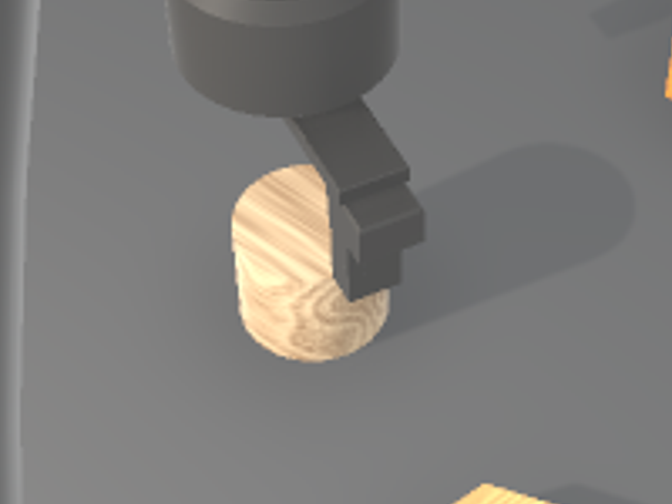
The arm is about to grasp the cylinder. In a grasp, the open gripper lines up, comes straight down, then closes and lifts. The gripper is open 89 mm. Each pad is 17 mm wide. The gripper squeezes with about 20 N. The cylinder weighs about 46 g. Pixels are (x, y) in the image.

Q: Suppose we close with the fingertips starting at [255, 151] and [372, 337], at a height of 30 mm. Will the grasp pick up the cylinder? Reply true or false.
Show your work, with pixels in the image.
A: Way in: clear.
The fingers overlap it by 10 mm from their tips.
Width at the pads: 48 mm
Once gripped, the pads press on it head-on.
Weight: about 46 g
Center of mass: [312, 262], 1 mm horizontally from the middle of where it's gripped
The pads can hold that.
Answer: true
